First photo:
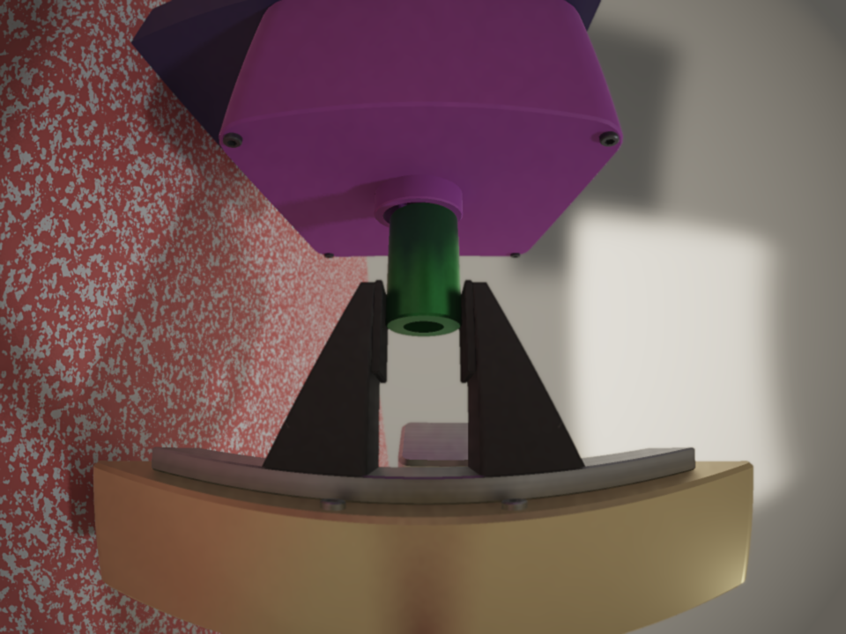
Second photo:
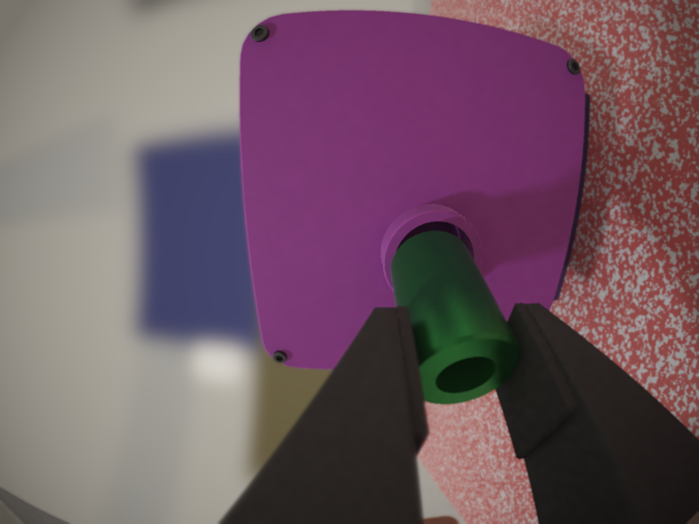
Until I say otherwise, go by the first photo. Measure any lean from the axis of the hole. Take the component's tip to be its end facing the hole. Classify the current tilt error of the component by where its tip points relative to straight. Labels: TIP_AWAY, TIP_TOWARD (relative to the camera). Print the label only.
TIP_AWAY
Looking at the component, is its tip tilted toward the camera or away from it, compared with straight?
away
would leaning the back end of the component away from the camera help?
yes
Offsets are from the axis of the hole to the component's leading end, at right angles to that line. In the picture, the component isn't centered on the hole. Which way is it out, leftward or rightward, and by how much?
Rightward, 1.5 mm
